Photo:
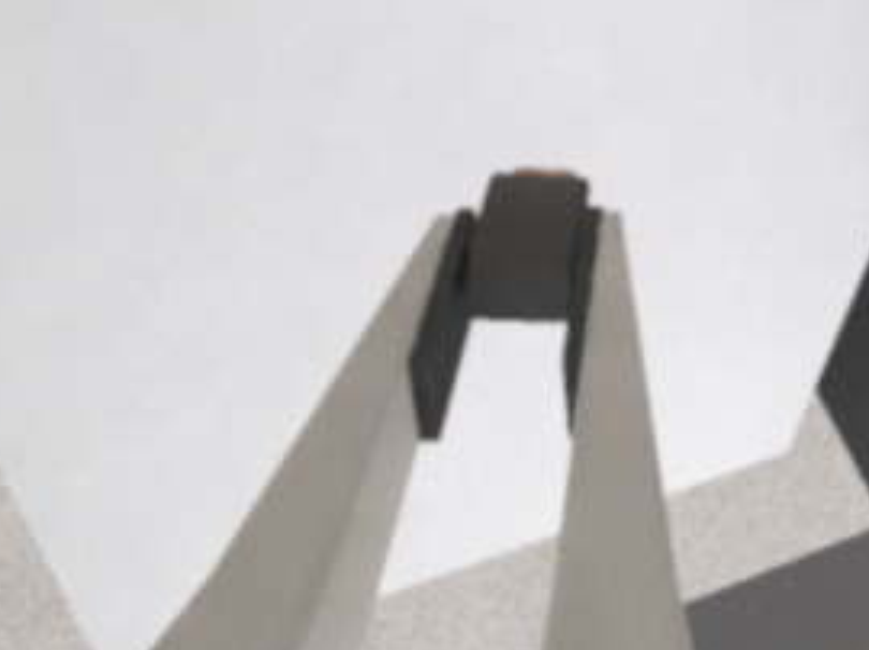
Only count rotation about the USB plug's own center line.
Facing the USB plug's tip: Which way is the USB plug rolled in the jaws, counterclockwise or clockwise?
Counterclockwise
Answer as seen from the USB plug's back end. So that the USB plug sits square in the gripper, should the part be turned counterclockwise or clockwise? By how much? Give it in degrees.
5° counterclockwise
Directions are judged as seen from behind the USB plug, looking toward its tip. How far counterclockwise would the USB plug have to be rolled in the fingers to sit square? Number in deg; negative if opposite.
+5
